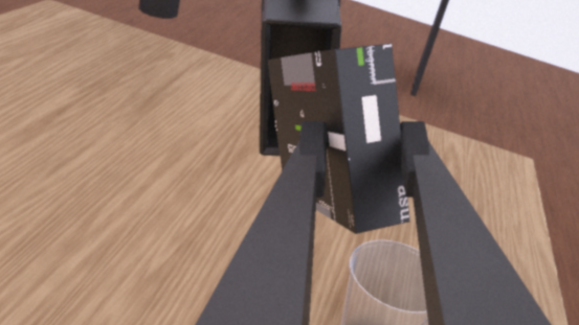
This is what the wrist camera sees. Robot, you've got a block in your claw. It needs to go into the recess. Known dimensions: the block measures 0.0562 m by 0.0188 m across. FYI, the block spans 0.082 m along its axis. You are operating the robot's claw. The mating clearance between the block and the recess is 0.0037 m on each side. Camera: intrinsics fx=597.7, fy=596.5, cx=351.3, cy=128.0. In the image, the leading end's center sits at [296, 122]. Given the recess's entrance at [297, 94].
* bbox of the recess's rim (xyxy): [266, 27, 332, 152]
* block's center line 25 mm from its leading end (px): [315, 126]
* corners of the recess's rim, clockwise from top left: [270, 27], [332, 31], [321, 152], [266, 150]
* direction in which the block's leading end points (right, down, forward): [-0.37, -0.07, 0.93]
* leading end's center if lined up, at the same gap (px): [297, 114]
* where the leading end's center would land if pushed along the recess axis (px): [297, 102]
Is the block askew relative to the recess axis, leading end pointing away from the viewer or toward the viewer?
away
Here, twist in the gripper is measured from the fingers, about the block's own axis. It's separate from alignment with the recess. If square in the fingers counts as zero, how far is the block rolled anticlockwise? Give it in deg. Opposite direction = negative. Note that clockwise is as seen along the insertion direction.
7
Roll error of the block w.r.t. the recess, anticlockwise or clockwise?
anticlockwise
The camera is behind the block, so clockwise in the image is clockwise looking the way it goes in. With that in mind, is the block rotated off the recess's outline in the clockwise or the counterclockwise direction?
It's rotated off in the counterclockwise direction.
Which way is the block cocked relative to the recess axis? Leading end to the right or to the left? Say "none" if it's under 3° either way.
left
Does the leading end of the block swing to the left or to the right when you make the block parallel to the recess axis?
right
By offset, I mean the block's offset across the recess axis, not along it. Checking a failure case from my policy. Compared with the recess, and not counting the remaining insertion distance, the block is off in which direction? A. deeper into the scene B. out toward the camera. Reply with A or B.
A
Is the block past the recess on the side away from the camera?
Yes
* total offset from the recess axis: 5 mm
